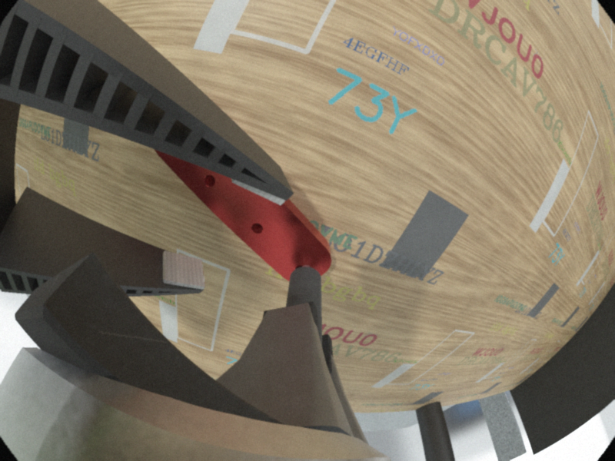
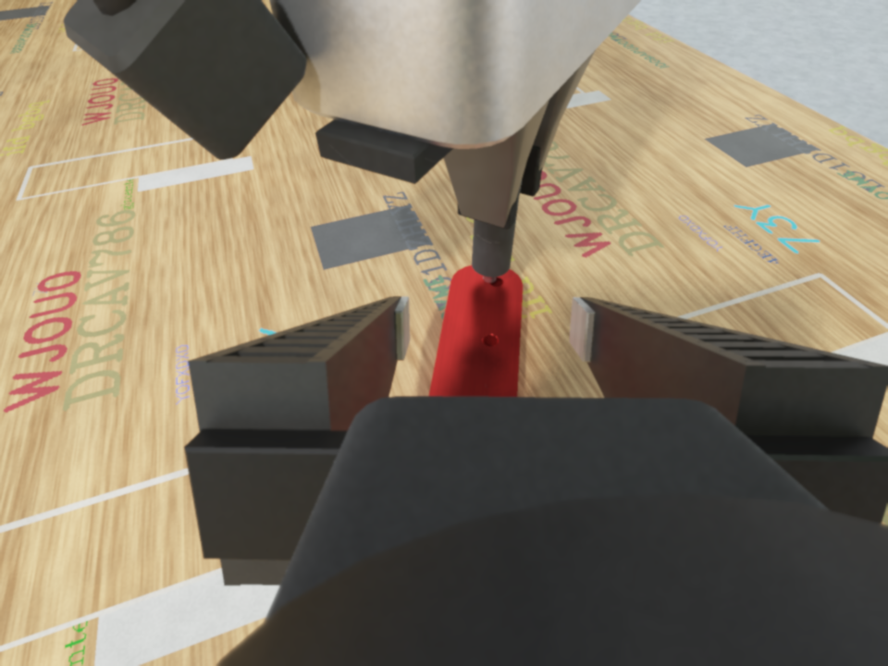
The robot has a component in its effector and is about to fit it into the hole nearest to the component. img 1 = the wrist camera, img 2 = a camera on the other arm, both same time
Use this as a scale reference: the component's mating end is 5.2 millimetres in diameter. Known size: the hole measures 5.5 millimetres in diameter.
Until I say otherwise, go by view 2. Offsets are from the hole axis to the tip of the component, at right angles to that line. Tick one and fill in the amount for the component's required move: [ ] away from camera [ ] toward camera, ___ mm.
Toward camera, 1.2 mm
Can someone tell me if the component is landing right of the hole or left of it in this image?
It's landing left of it.
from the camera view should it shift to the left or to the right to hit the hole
to the right
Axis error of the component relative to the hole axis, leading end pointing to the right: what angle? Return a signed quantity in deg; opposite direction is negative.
-1.3
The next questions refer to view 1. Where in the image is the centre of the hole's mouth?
(300, 269)
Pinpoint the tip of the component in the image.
(306, 268)
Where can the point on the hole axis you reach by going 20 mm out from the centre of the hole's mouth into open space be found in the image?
(298, 298)
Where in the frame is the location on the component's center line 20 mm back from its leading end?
(304, 297)
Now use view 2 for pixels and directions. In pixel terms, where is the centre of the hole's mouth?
(496, 281)
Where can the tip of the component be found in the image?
(489, 278)
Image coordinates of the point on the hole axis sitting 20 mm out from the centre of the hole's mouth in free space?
(499, 241)
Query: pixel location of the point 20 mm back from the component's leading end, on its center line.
(493, 238)
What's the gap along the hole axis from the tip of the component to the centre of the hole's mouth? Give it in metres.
0.0004 m
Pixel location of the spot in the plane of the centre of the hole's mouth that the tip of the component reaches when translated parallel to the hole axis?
(489, 279)
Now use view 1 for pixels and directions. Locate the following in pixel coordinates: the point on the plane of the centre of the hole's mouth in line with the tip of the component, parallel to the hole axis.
(306, 268)
